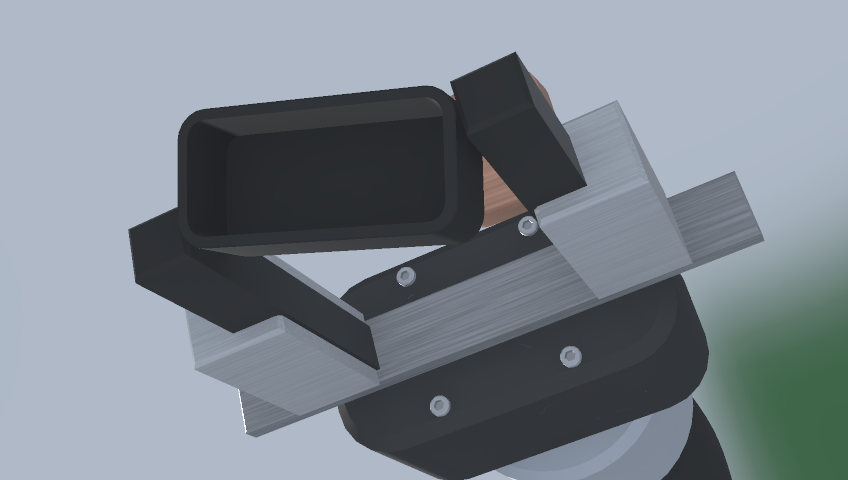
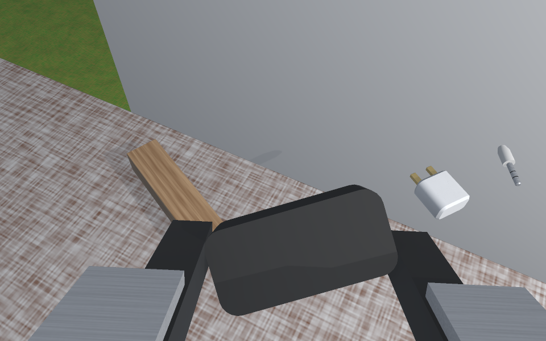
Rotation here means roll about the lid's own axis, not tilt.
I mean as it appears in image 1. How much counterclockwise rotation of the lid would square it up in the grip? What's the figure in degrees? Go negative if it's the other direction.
19
